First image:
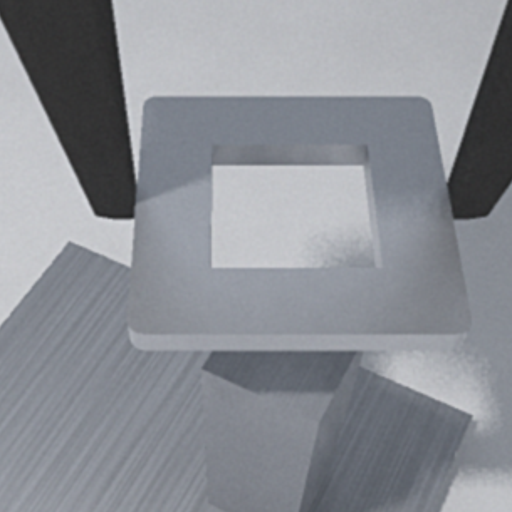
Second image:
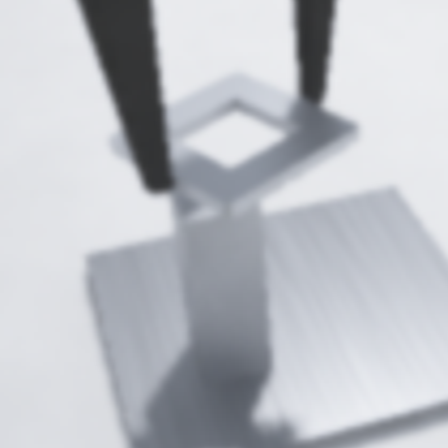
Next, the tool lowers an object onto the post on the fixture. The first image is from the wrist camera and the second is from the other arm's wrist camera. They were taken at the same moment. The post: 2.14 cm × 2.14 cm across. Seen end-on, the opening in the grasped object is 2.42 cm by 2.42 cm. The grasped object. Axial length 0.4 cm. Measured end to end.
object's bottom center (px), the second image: [234, 145]
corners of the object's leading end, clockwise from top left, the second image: [107, 152], [238, 83], [363, 139], [229, 221]
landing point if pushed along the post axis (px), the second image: [239, 205]
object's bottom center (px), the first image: [290, 223]

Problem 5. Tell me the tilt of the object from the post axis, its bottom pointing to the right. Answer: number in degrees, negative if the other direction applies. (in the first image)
0.0

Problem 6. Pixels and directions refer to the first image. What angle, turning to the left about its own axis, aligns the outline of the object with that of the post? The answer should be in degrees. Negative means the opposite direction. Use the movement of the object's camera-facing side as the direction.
27.9

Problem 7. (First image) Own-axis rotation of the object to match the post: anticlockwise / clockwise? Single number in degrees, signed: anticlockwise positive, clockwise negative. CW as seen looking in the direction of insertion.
-27.9
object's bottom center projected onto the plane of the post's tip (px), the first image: [283, 296]
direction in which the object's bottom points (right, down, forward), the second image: [0.05, 0.76, 0.64]
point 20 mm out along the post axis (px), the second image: [206, 128]
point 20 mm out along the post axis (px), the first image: [297, 271]

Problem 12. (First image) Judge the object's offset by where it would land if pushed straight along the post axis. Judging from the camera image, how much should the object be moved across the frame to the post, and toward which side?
1.8 mm toward the right
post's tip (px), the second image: [212, 192]

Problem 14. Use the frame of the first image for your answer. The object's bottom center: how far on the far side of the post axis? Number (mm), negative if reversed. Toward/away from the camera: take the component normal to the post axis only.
10.2

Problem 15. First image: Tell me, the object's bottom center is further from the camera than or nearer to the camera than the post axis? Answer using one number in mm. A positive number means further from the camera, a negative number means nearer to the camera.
10.2
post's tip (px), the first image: [287, 346]

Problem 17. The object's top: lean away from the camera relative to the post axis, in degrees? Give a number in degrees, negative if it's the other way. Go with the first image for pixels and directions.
0.0
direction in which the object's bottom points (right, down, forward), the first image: [0.00, 0.49, 0.87]
